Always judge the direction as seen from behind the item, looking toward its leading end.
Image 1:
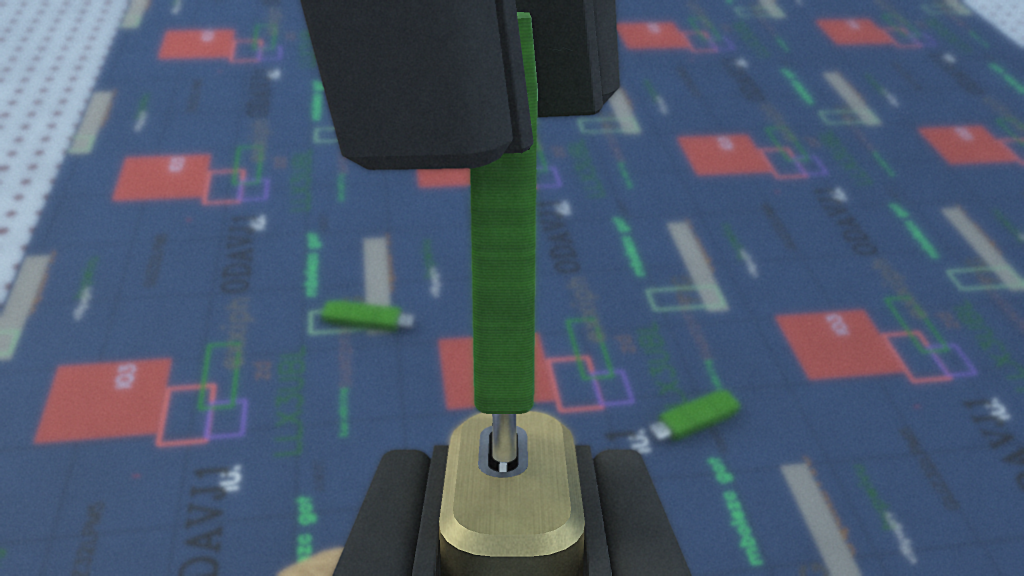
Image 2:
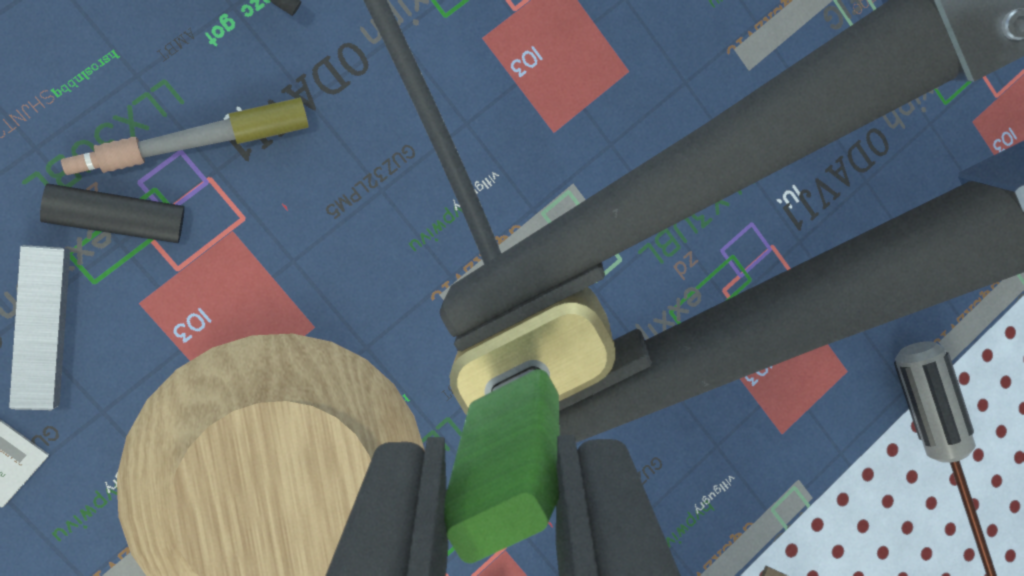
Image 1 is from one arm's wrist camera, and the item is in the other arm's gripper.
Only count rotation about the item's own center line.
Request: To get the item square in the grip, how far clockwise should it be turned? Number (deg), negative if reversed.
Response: 28
